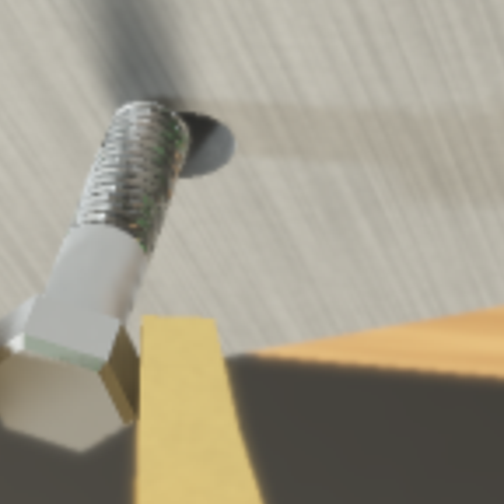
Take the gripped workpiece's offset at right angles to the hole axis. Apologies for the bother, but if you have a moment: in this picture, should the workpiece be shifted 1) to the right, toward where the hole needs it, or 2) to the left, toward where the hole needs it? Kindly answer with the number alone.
1
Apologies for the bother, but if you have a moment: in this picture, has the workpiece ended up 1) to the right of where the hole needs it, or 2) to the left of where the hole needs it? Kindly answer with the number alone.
2
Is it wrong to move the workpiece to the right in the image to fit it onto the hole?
No
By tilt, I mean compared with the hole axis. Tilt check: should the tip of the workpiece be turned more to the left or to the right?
left
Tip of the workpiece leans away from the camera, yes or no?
Yes
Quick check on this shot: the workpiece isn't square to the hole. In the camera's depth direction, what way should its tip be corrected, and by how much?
Toward the camera, 8°
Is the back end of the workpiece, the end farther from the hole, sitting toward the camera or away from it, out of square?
Toward the camera
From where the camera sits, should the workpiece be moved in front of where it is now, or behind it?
behind
